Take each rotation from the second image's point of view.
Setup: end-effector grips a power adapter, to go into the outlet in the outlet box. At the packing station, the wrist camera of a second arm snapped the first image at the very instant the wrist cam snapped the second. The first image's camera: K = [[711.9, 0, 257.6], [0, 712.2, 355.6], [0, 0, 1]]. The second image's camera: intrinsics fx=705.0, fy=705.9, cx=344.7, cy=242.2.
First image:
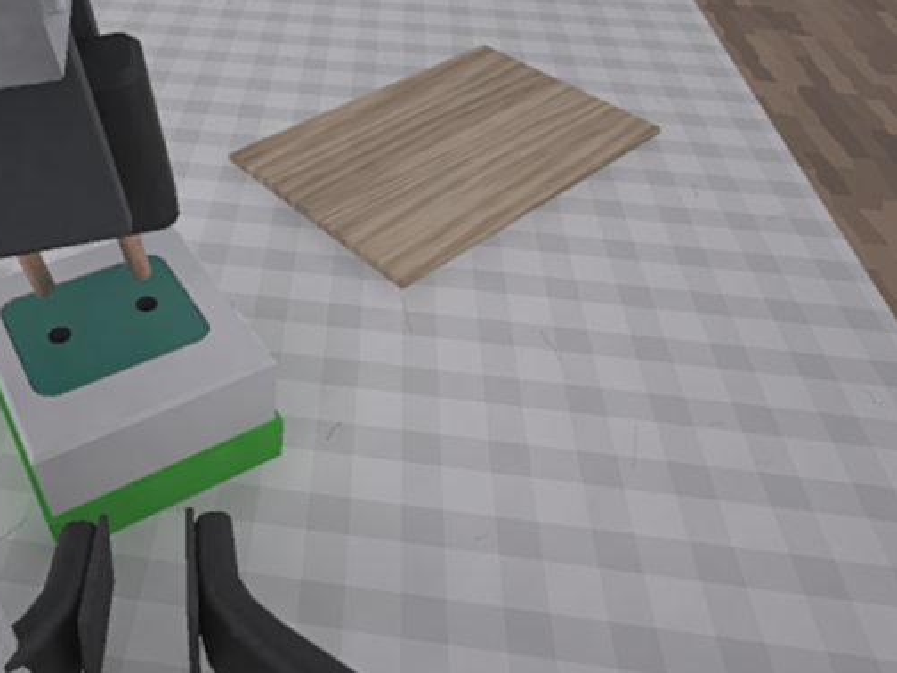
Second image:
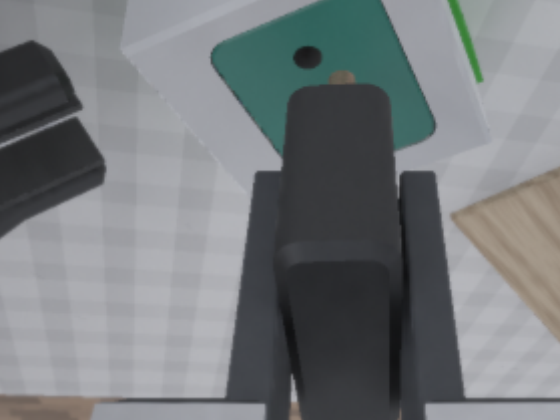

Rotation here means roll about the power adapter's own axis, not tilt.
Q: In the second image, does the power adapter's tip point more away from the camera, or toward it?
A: away
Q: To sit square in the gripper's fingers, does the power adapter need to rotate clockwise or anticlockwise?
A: clockwise
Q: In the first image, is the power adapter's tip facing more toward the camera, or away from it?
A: away
